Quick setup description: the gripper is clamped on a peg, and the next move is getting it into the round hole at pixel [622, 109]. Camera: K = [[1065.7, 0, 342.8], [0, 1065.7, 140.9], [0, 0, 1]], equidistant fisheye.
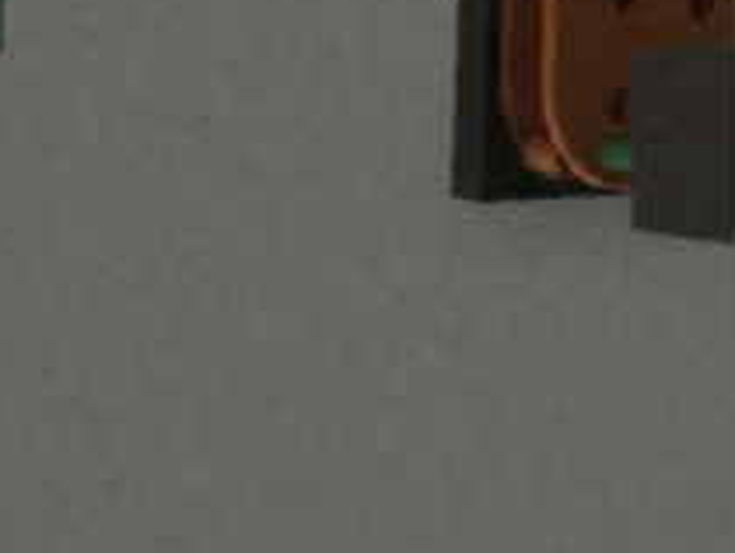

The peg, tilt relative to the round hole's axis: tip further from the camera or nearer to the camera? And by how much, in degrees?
Unclear from this view: somewhere between 7.0° further and 42.0° further. I'd look again from closer, or from another side.
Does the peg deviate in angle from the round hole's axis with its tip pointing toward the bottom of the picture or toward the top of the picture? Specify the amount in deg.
Can't tell exactly from this view: somewhere between 15.0° up and 16.0° down. A closer look or another angle would help.
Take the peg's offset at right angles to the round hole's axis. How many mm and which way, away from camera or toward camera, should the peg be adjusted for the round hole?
2 mm away from the camera.
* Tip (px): [612, 150]
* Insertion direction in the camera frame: [-0.48, -0.09, 0.87]
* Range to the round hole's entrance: 16.9 cm
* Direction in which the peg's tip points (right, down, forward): [-0.27, 0.00, 0.96]
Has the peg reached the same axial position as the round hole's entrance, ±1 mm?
Yes
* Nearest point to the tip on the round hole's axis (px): [626, 109]
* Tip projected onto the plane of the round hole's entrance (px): [608, 150]
